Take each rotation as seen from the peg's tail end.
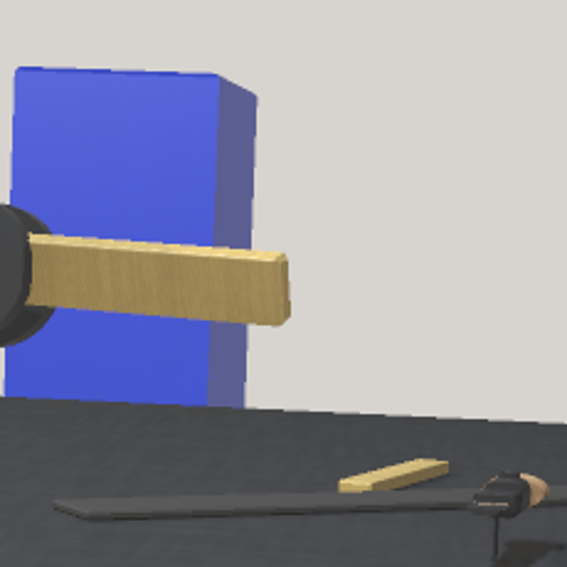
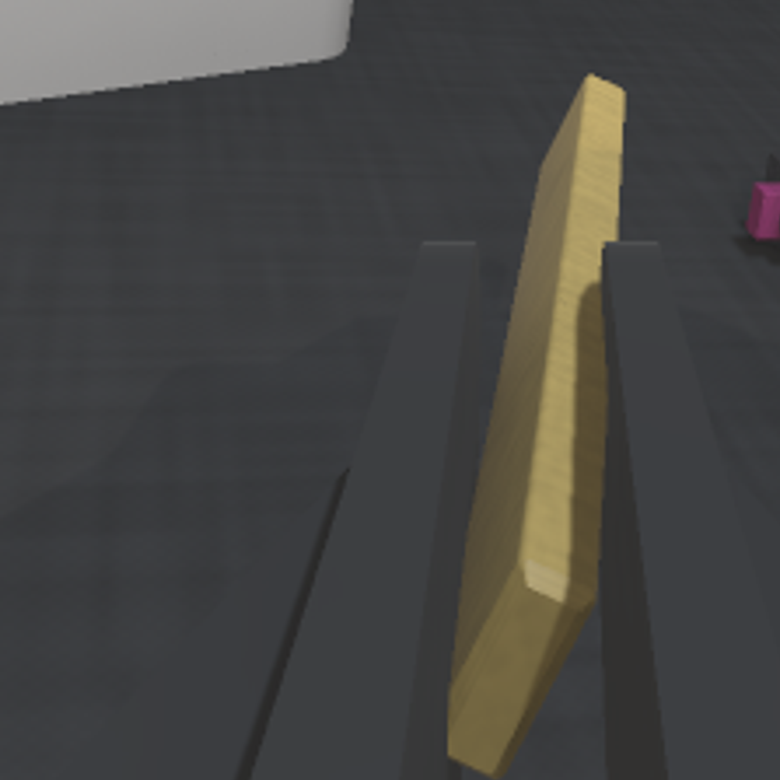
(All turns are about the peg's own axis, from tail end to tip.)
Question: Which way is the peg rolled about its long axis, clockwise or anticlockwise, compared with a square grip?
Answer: Clockwise
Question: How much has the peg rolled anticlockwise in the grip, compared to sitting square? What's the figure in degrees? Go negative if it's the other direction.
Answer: -25
